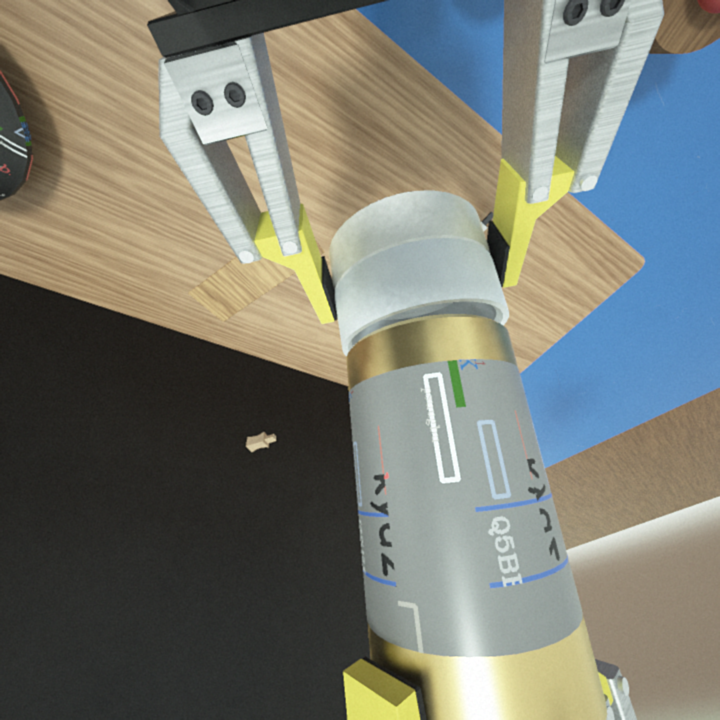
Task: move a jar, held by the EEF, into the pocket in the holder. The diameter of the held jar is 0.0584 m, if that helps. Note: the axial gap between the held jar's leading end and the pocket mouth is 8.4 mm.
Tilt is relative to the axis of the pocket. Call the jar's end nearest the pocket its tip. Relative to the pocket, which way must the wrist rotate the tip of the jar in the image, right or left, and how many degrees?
Left, 3 degrees

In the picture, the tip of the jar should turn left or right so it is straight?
left

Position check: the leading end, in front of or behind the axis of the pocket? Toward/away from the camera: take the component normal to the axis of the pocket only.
in front

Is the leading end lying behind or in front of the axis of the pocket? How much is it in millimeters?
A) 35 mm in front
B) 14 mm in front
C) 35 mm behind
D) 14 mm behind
B

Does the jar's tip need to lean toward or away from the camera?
It needs to lean toward the camera.

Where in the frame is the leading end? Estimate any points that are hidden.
(424, 347)

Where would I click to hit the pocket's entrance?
(423, 338)

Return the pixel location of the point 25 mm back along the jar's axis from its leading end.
(435, 414)

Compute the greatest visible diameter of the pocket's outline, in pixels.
148 px

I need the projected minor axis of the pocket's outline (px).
47 px

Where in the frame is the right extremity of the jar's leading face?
(500, 334)

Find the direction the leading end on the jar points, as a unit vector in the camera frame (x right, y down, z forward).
[-0.10, -0.94, 0.34]

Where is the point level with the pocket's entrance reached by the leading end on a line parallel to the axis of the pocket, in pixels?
(419, 326)

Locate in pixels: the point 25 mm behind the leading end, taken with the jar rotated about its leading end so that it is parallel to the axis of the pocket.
(439, 414)
